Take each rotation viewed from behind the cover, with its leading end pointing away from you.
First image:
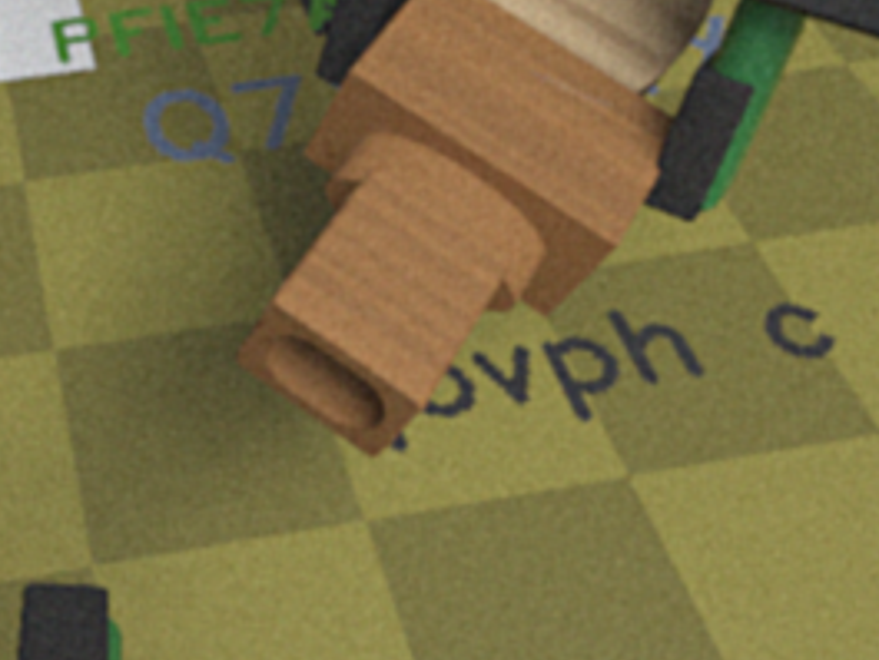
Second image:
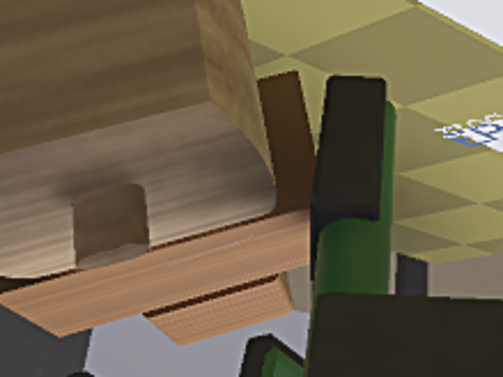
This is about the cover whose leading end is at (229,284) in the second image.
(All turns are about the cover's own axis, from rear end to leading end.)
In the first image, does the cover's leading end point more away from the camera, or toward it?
toward

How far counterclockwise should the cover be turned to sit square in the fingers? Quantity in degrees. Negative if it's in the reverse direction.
-18

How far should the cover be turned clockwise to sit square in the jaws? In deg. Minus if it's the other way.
18
